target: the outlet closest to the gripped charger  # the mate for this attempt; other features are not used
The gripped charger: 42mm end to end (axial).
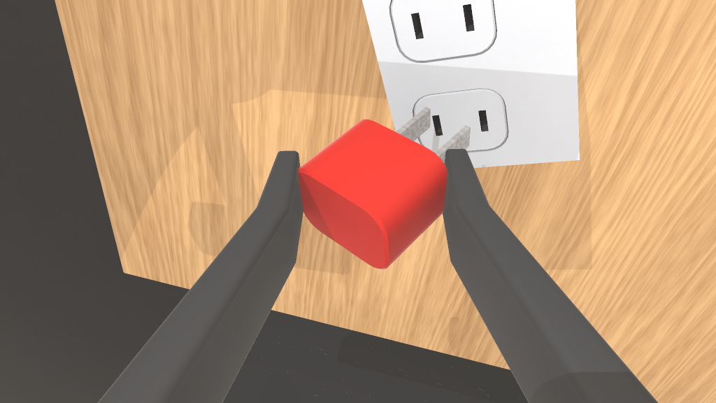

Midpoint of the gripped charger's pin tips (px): (448, 125)
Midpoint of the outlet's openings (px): (460, 123)
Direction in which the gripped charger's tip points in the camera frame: [0.67, -0.58, 0.47]
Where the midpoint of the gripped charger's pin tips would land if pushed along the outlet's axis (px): (450, 111)
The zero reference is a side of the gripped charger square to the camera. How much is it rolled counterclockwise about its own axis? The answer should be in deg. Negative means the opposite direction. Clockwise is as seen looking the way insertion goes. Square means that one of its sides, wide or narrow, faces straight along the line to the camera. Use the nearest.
34
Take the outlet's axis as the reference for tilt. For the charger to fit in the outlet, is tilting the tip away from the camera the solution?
Yes
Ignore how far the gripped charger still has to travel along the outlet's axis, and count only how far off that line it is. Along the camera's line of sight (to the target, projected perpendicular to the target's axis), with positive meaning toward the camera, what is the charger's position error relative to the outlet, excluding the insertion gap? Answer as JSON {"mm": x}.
{"mm": 3.5}
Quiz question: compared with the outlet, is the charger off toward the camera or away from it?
Toward it
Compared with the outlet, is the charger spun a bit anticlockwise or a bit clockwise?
clockwise
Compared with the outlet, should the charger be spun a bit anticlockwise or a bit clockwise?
anticlockwise
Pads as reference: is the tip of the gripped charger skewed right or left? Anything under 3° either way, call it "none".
Right
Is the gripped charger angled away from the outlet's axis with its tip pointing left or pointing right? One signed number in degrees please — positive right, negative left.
30
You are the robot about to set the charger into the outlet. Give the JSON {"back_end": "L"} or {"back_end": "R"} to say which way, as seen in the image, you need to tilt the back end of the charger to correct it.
{"back_end": "R"}
